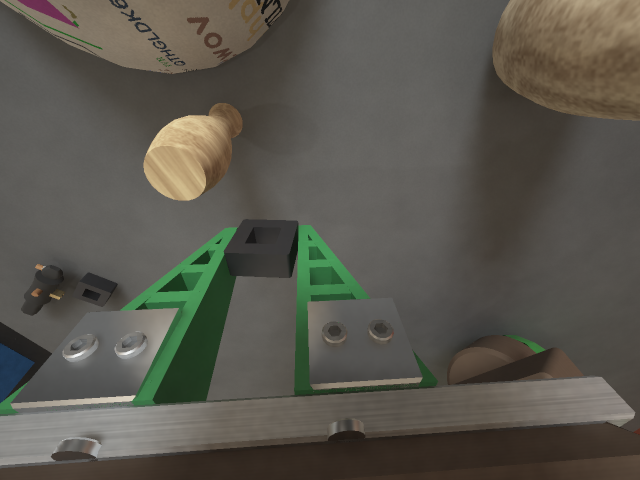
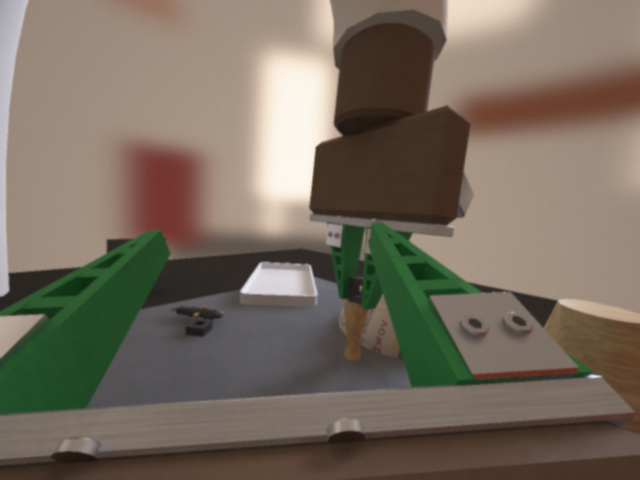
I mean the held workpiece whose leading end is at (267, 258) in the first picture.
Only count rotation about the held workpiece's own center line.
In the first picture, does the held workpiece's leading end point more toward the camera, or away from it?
away
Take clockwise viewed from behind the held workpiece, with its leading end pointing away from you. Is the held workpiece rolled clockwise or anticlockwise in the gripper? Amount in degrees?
clockwise, 8 deg
